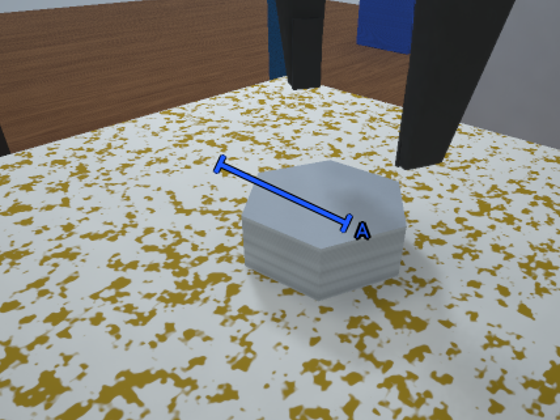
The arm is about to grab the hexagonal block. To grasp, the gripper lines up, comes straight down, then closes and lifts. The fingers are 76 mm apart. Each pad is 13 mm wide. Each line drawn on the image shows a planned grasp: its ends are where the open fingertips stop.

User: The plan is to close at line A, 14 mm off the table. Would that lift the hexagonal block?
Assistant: No.
